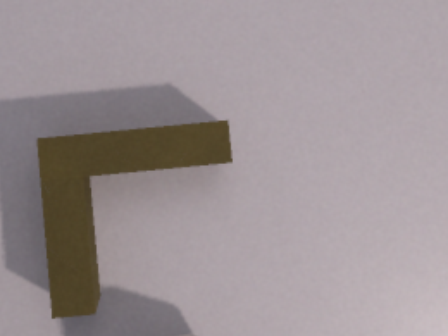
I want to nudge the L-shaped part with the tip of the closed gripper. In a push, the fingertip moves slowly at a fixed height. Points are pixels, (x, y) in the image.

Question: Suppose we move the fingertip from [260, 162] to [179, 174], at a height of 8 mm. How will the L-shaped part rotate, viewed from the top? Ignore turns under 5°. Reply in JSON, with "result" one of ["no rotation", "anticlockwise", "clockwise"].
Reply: {"result": "no rotation"}
